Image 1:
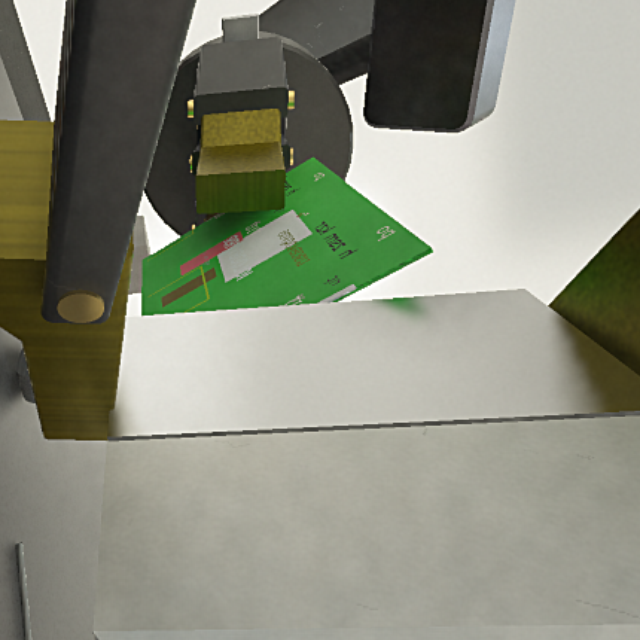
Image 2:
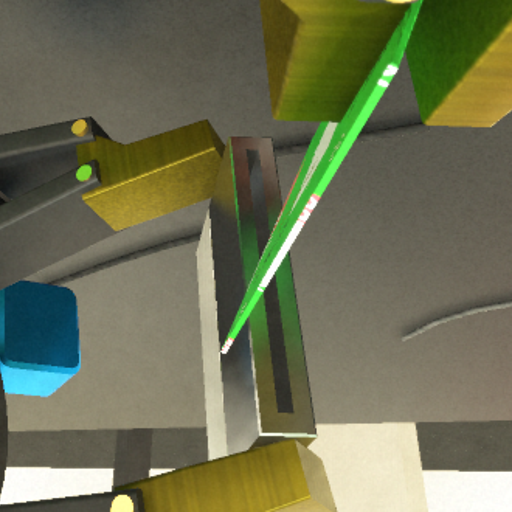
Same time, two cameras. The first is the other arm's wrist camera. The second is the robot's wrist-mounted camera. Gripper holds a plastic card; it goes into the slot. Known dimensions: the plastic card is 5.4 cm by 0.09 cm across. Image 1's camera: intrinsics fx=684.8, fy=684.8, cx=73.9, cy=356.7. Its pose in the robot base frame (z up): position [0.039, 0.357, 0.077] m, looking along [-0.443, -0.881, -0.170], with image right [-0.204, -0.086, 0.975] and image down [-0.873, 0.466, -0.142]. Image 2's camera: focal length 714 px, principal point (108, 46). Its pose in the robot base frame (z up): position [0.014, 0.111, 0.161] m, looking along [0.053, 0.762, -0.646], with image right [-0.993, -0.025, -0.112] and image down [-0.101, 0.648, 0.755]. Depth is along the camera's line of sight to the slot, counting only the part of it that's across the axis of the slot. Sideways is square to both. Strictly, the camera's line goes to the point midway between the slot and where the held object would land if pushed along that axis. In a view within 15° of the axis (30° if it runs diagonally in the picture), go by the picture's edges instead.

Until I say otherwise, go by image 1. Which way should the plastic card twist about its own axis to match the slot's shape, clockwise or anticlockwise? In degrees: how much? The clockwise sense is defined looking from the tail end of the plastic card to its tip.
anticlockwise, 27 degrees
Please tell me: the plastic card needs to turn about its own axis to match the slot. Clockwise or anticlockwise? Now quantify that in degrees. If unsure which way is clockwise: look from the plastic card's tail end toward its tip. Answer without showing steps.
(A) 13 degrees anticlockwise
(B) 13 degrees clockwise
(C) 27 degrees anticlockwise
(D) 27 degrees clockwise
C
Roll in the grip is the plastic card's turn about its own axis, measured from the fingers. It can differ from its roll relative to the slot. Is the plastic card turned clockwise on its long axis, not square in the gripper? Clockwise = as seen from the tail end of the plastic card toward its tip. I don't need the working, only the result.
yes
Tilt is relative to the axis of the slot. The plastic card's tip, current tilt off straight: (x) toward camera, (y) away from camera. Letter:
x
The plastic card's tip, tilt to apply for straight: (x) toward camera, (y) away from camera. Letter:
y
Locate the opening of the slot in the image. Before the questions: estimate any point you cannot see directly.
(311, 331)
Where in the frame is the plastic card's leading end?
(276, 332)
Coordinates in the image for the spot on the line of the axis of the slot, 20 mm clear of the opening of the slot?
(287, 286)
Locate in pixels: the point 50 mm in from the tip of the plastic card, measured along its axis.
(240, 248)
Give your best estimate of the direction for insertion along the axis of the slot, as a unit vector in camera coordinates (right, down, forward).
[-0.08, 0.47, -0.88]
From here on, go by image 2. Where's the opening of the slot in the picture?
(267, 265)
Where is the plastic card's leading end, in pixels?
(272, 236)
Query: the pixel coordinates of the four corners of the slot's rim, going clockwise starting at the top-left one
(246, 149), (258, 149), (294, 413), (277, 412)
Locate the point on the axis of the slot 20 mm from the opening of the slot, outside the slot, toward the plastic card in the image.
(288, 220)
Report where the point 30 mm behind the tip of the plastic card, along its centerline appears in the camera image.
(313, 161)
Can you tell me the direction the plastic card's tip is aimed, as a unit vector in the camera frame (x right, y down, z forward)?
[-0.07, 0.64, 0.76]
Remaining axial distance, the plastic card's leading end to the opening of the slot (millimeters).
3 mm
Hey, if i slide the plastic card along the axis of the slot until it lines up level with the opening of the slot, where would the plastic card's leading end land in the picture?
(269, 242)
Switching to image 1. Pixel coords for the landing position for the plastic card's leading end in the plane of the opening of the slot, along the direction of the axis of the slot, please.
(280, 340)
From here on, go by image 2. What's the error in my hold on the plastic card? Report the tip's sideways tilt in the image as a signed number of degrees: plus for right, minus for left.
-2°
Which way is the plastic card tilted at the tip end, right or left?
Left
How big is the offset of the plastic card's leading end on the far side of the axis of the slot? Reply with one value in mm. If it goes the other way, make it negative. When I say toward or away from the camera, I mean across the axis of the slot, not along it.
5
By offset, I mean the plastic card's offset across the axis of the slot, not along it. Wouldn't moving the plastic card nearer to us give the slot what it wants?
Yes
